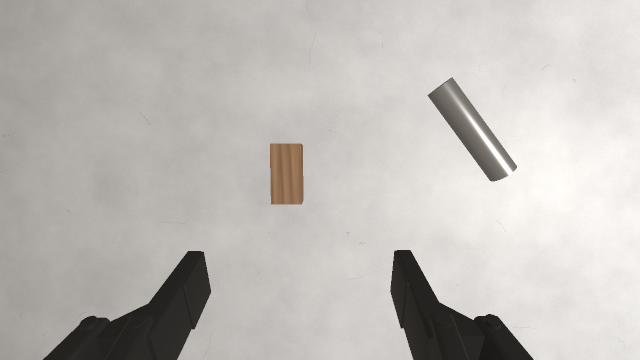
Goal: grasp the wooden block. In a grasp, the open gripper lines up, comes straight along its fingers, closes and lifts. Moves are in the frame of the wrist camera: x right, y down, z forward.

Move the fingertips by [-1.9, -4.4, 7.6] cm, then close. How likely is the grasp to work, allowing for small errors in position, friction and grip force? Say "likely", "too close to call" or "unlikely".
too close to call
